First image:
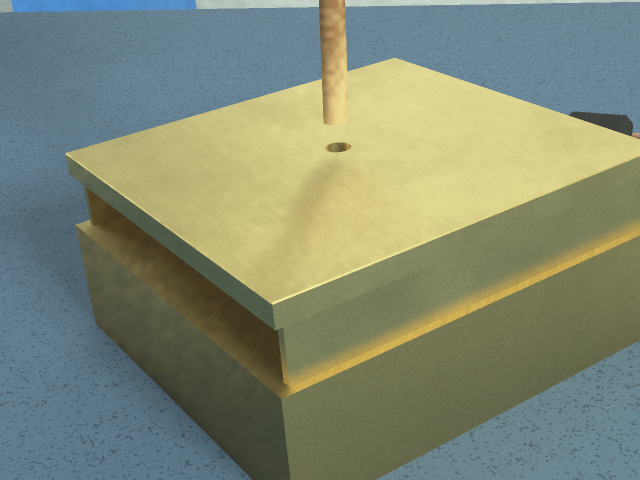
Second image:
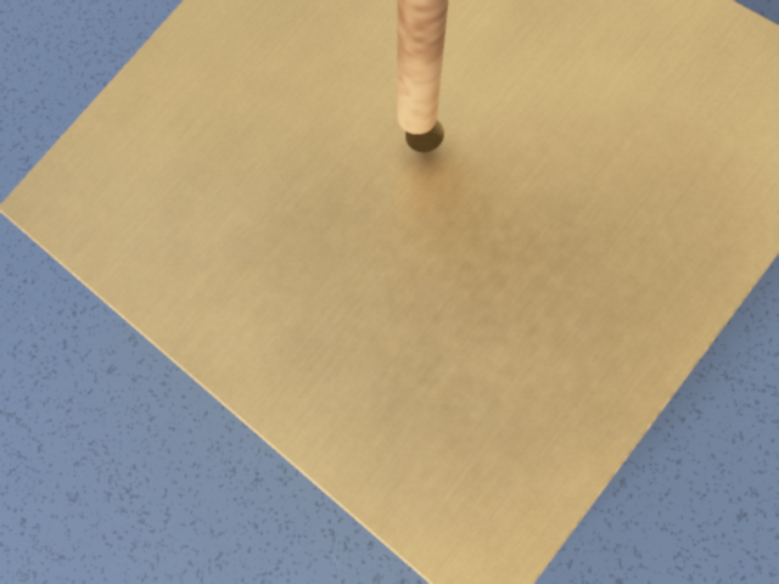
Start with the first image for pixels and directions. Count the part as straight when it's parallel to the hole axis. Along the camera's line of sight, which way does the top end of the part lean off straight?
Away from the camera
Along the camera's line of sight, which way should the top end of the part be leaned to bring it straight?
Toward the camera
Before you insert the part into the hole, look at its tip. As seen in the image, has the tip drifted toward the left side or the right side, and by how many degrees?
The left side, 2 degrees
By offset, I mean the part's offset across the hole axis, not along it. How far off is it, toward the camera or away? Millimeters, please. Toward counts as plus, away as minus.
+0.6 mm
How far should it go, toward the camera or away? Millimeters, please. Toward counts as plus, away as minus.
-0.6 mm
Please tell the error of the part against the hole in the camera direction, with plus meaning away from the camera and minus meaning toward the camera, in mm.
-0.6 mm
